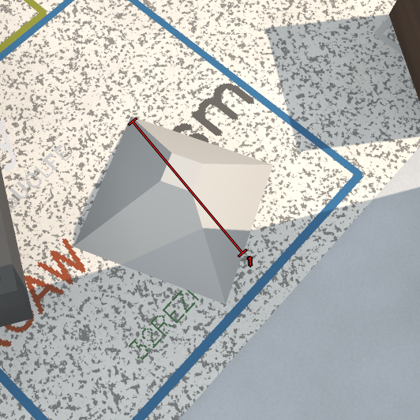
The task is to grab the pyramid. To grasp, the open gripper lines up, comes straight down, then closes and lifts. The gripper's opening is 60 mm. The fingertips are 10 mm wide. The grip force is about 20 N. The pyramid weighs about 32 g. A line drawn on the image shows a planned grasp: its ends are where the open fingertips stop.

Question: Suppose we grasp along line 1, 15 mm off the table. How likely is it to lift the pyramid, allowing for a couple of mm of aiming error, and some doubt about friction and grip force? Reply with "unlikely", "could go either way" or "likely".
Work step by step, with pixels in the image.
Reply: Open fingertips: [132, 121] and [242, 253]
Way in: clear.
The fingers overlap it by 13 mm from their tips.
They meet a corner or a slope.
That's too steep for friction to hold.
Answer: unlikely
